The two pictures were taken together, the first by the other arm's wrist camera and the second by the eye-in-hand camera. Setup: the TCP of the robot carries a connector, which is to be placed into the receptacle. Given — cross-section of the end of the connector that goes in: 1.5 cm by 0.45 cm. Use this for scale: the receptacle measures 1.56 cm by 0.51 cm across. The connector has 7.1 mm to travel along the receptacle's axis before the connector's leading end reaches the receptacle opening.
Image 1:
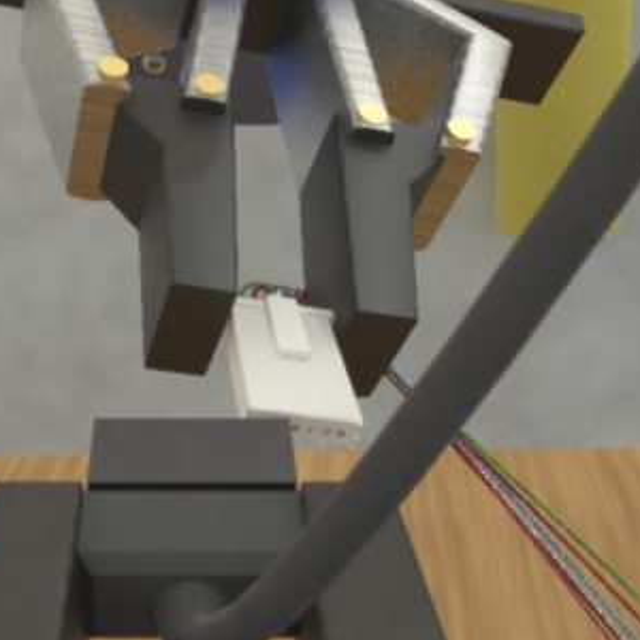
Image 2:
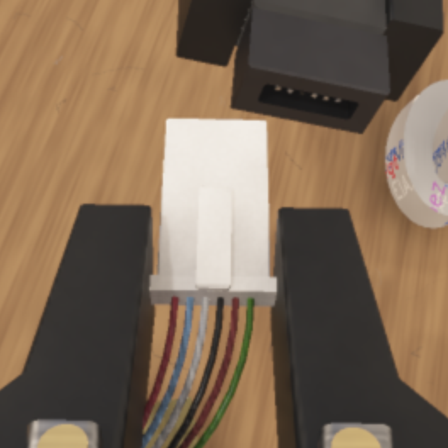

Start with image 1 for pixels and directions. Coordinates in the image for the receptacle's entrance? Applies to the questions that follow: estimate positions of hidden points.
(192, 456)

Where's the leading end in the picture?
(303, 429)

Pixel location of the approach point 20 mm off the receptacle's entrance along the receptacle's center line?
(192, 364)

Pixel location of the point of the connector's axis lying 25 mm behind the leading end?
(276, 324)

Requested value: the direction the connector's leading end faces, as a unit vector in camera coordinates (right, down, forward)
[0.07, 0.52, -0.85]

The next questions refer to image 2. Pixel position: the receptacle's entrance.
(308, 102)

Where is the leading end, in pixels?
(216, 126)

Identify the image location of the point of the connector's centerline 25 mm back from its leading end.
(213, 282)

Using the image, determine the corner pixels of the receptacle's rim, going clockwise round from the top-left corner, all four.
(264, 83), (360, 102), (349, 120), (256, 101)

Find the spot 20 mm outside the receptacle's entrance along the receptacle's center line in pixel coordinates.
(306, 214)

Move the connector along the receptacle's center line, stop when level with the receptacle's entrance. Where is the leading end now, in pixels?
(220, 89)

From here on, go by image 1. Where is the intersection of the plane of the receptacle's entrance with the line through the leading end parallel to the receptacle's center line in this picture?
(308, 464)

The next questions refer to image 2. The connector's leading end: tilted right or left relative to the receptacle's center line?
left

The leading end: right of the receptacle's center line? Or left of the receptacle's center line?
left

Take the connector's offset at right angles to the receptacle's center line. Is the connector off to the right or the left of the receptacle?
It's off to the left.

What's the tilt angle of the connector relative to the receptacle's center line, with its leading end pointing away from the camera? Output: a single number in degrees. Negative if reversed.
-1

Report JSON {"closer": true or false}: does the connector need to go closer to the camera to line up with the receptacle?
{"closer": false}

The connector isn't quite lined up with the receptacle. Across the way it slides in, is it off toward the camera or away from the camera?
toward

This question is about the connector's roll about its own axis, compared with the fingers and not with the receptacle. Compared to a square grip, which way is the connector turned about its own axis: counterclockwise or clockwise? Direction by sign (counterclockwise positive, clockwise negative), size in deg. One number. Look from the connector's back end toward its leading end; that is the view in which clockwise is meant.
0

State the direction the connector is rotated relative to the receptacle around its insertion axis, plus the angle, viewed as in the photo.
counterclockwise, 12°
